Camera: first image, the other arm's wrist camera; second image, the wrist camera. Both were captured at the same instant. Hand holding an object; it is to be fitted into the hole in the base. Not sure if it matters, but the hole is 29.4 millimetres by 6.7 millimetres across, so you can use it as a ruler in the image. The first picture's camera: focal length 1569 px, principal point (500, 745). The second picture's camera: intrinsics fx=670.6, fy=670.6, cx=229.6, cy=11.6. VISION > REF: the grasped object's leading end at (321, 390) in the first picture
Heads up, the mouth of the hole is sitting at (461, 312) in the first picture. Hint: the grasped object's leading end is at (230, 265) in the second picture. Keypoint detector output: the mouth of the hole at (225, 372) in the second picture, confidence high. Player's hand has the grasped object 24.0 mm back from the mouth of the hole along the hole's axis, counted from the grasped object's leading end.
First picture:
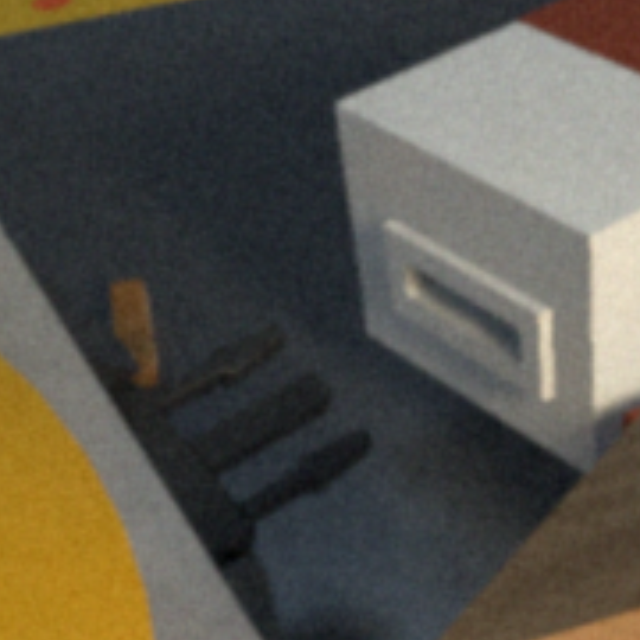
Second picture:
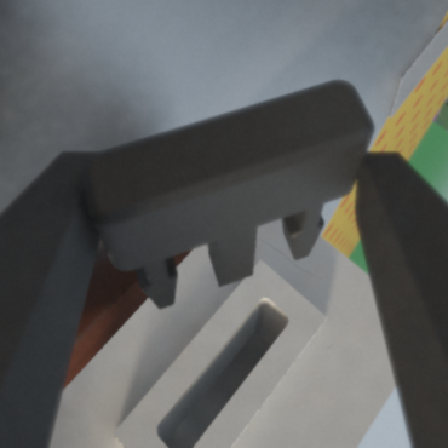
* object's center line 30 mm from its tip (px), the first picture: (172, 477)
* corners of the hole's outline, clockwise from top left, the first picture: (403, 260), (520, 329), (522, 365), (407, 295)
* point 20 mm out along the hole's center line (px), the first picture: (365, 363)
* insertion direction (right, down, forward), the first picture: [0.75, -0.52, 0.41]
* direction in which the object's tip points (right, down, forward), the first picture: [0.72, -0.55, 0.43]
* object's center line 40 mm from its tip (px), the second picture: (230, 155)
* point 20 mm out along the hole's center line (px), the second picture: (229, 343)
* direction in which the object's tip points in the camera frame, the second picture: [0.00, 0.61, 0.80]
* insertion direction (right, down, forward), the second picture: [-0.03, 0.63, 0.77]
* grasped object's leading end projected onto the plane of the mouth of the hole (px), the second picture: (226, 309)
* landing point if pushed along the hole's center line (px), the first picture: (434, 329)
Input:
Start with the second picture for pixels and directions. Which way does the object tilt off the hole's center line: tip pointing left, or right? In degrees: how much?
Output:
right, 2°
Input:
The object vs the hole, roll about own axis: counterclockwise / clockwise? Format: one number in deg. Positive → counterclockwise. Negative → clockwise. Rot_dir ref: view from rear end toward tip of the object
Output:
-30
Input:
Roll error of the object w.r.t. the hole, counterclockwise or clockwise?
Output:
clockwise
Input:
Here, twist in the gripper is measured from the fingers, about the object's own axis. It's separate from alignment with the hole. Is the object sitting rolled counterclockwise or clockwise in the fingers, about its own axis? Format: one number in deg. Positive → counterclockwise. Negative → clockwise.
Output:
19
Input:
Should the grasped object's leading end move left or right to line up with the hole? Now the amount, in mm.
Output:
left, 0.1 mm
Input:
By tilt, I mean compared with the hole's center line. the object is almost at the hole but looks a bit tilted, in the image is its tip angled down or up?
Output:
its tip is angled up.
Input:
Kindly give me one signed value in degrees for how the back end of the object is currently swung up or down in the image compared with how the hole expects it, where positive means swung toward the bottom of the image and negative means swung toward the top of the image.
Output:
+2°
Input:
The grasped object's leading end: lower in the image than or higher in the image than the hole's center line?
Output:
higher
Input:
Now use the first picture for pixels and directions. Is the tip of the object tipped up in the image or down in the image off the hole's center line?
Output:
up
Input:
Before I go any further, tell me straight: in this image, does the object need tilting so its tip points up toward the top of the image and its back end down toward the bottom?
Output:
No
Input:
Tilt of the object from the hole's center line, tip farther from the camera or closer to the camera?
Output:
farther
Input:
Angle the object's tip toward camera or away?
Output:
toward
